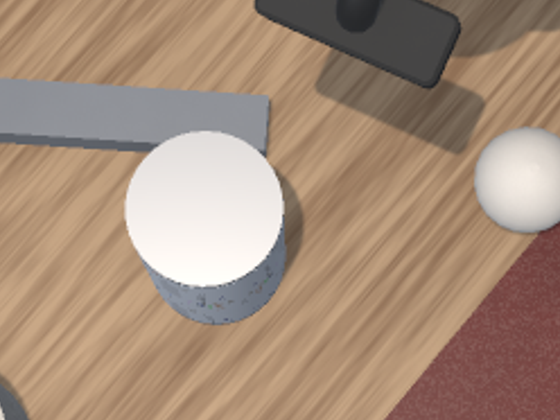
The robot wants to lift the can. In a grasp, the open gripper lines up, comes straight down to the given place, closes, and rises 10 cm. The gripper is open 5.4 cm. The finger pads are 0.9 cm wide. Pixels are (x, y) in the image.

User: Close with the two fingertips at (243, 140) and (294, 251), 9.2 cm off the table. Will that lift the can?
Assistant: No
